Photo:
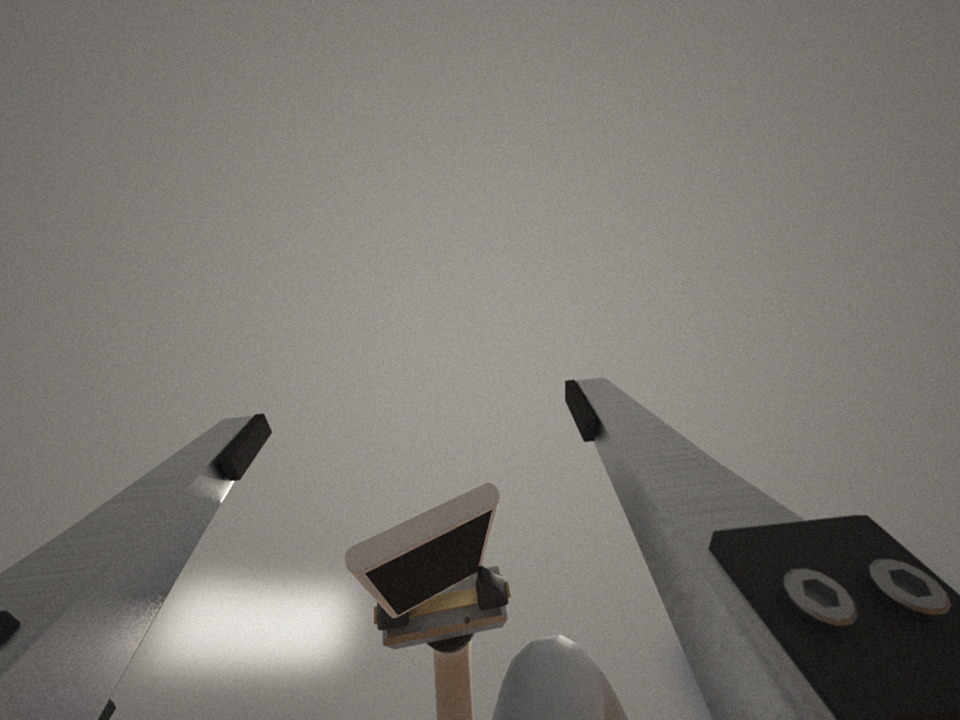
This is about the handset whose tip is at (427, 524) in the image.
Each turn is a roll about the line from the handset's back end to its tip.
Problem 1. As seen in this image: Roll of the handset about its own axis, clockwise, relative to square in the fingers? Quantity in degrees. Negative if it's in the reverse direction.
-17
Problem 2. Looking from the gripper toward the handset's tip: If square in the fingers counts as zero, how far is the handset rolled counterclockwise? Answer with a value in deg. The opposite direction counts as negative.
-17
